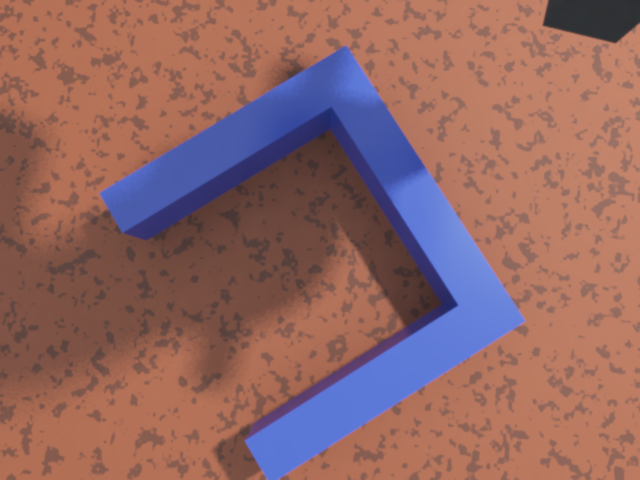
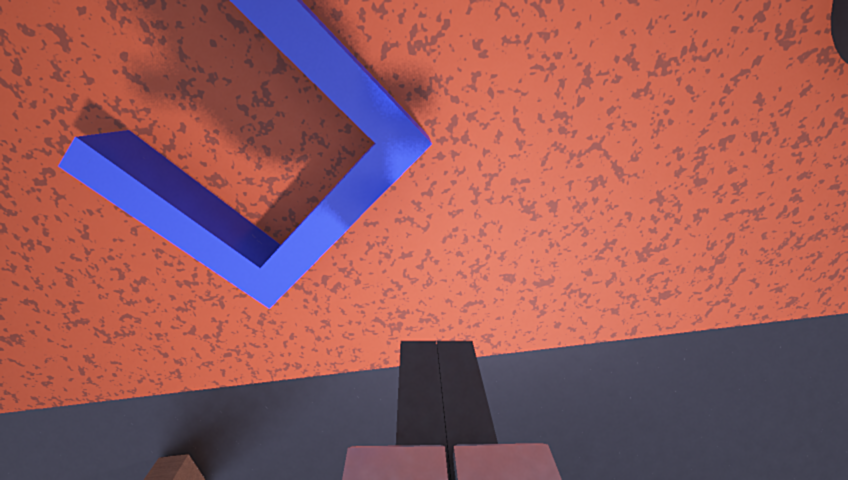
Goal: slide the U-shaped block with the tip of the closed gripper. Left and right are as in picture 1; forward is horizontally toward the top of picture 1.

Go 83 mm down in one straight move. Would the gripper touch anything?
No
